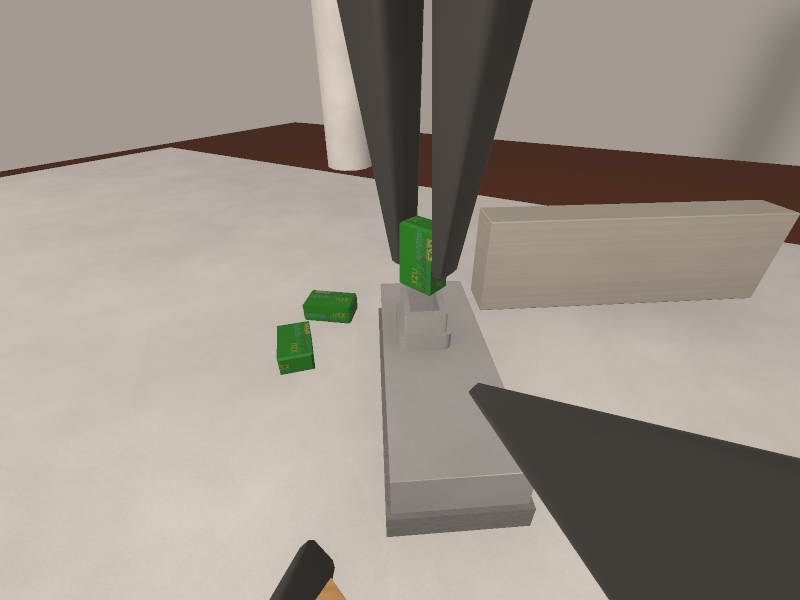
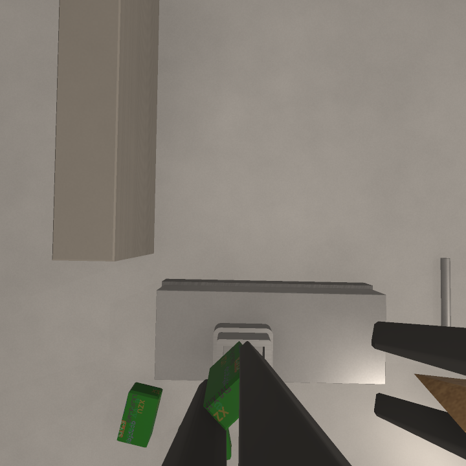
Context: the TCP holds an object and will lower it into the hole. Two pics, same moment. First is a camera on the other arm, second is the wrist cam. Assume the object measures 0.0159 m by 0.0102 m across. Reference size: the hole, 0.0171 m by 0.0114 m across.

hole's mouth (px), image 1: [422, 299]
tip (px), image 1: [422, 286]
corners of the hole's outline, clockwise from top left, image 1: [406, 288], [433, 287], [440, 310], [410, 311]
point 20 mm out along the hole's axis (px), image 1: [424, 254]
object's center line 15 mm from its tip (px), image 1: [423, 252]
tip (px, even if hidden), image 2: [233, 363]
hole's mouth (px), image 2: [243, 360]
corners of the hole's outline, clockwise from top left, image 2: [223, 345], [264, 346], [264, 374], [222, 373]
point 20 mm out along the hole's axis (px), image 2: [245, 385]
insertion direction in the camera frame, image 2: [0.00, 0.02, 1.00]
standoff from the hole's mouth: 3.5 mm
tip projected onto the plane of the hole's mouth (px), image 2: [233, 359]
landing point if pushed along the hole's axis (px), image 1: [422, 293]
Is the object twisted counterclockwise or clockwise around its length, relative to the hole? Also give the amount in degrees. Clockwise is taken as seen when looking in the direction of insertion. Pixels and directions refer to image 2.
counterclockwise, 44°
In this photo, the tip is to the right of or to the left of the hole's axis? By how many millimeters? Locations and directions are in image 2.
left, 4.3 mm
